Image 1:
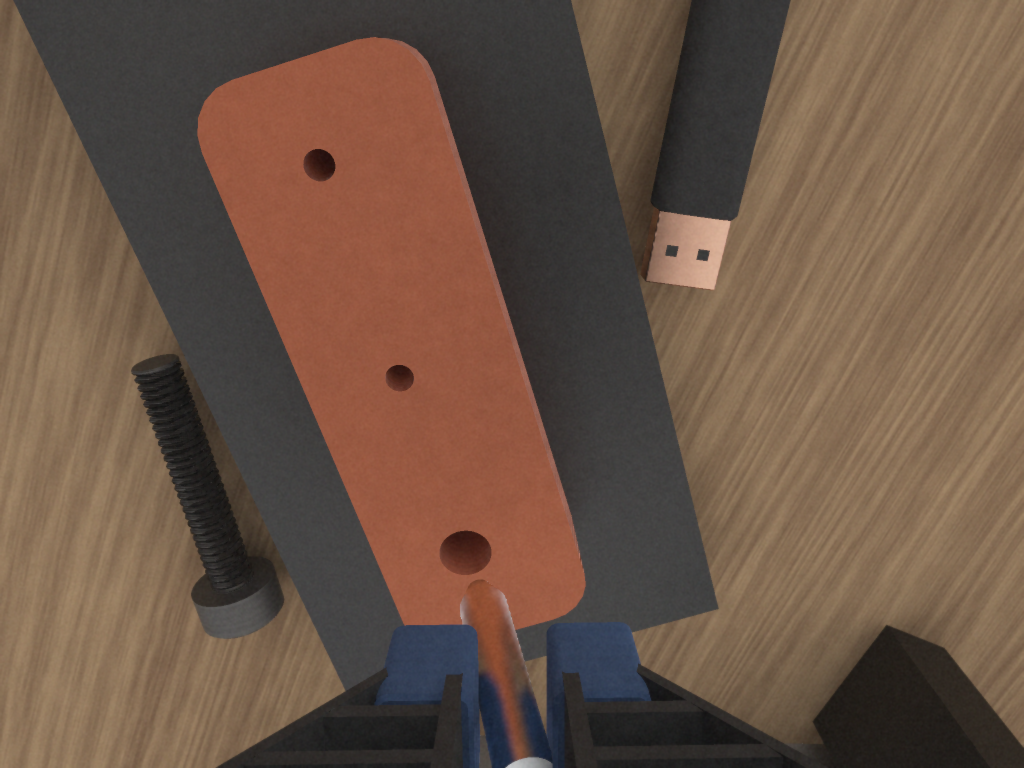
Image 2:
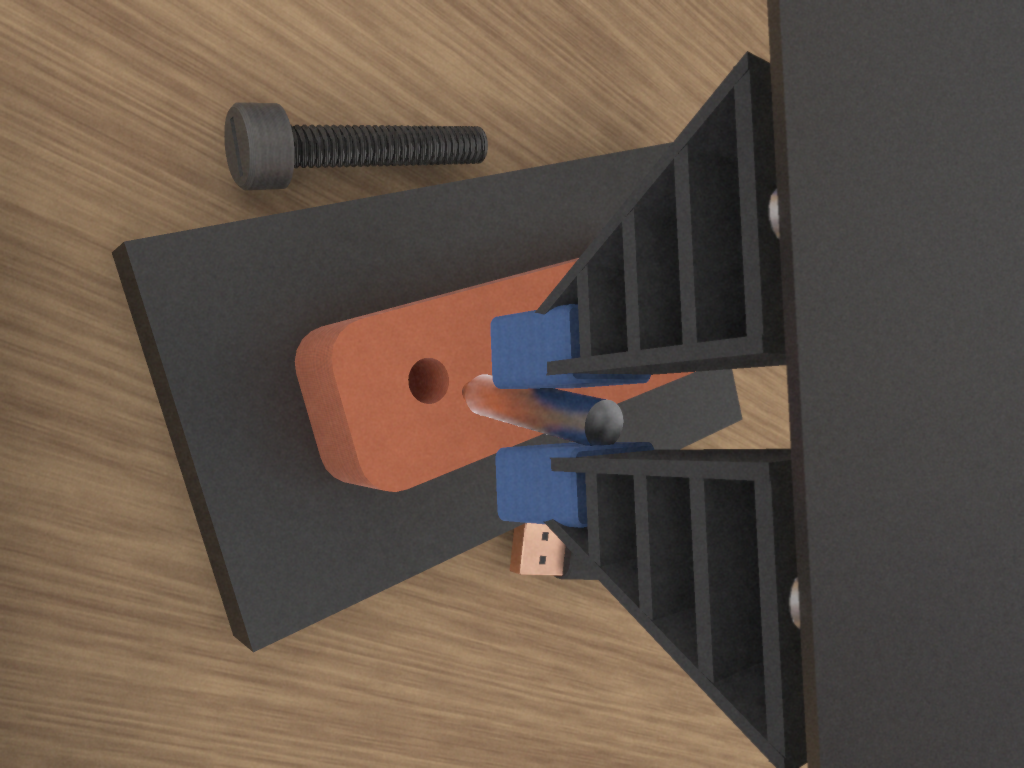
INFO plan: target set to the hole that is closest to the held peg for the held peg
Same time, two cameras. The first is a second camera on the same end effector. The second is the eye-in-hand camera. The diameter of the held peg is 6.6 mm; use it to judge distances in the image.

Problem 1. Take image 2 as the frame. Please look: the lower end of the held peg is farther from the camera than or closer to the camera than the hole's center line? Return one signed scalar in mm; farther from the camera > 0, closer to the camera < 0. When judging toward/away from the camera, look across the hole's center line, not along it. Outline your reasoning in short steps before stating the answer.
Image 2: tip at (470, 391), hole at (428, 380)
Image 1: tip at (479, 589), hole at (465, 553)
Let g be the gap along the axis, d the offset away from image 2's camera, and s the offset downward in image 2
s ≈ 2.0 mm
In image 2 it looks 6.8 mm out along the axis: 0.48 g + 0.88 d - 0.01 s = 6.8
In image 1 it looks 5.1 mm out along the axis: 0.55 g - 0.83 d - 0.03 s = 5.1
Solving: g = 11.6 mm, d = 1.4 mm
Answer: 1.4
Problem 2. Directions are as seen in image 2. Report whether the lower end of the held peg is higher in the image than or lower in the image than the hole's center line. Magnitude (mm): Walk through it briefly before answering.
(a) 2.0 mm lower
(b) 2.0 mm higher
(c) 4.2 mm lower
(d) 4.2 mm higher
Tip at (470, 391), hole at (428, 380)
Gap along the axis ≈ 11.5 mm
Pushed straight in, it lands at (436, 392)
Its miss has a component of 11.3 px down in the image
Scale that way ≈ 5.72 px/mm
Offset = 11.3 / 5.72 = 2.0 mm
Answer: a
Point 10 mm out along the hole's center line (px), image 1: (465, 592)
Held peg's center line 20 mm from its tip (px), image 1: (504, 689)
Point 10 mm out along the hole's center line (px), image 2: (458, 379)
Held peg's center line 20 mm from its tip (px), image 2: (542, 409)
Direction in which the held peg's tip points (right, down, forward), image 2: [-0.56, -0.12, 0.82]
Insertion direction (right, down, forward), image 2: [-0.56, 0.01, 0.83]
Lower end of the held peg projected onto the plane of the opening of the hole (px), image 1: (478, 544)
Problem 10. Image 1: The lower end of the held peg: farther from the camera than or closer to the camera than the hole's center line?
Closer
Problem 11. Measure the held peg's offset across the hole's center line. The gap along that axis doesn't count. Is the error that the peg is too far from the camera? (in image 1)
No
